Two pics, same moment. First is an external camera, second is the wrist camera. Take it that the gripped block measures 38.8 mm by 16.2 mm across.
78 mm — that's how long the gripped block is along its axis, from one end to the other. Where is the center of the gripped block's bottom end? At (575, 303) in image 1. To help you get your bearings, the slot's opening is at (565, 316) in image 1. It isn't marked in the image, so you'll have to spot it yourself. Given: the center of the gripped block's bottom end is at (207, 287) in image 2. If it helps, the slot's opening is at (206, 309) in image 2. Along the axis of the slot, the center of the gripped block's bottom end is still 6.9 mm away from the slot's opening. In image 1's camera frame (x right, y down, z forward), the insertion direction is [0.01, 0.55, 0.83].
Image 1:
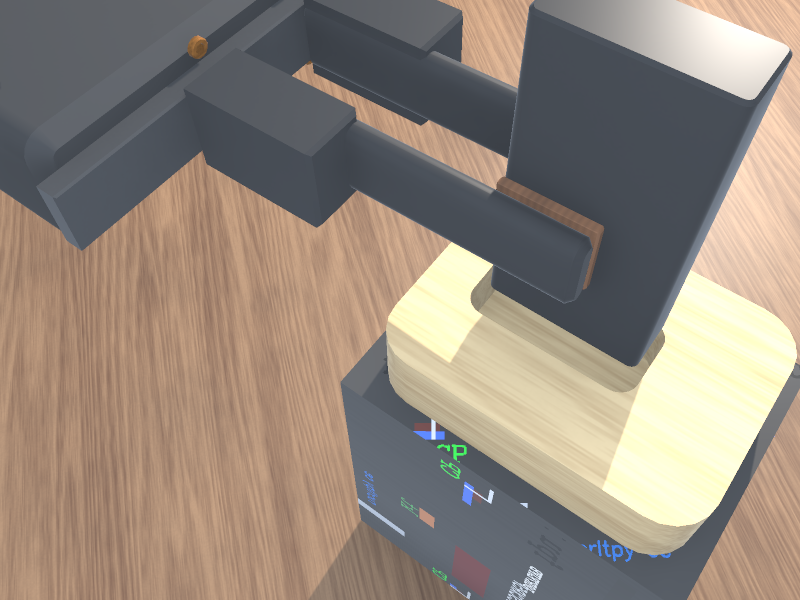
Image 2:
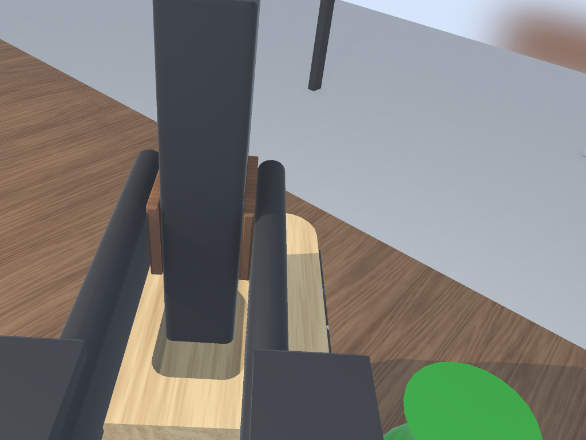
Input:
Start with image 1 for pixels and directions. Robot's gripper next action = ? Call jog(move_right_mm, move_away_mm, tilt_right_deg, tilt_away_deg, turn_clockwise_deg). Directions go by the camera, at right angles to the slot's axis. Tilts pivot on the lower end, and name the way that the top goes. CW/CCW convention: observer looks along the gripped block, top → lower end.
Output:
jog(-1.3, 0.4, 0, 0, 0)
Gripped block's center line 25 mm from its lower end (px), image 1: (595, 238)
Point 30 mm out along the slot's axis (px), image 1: (587, 240)
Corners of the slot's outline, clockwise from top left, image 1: (511, 242), (672, 331), (627, 400), (461, 302)
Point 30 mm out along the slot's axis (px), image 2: (208, 222)
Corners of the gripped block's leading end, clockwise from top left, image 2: (189, 242), (239, 246), (230, 343), (167, 340)
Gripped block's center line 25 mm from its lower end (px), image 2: (209, 212)
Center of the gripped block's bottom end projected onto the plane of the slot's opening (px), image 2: (207, 306)
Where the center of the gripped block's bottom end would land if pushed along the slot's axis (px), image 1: (570, 319)
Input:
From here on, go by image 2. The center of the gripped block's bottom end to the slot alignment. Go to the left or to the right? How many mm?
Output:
0 mm
